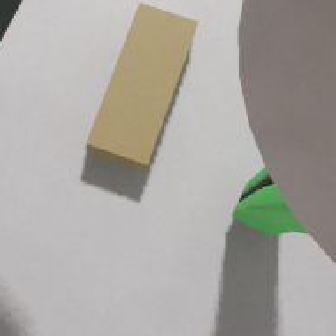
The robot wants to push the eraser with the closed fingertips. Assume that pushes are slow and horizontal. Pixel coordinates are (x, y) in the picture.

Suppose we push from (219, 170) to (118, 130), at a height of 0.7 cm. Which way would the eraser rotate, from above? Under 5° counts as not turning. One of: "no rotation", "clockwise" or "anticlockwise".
clockwise
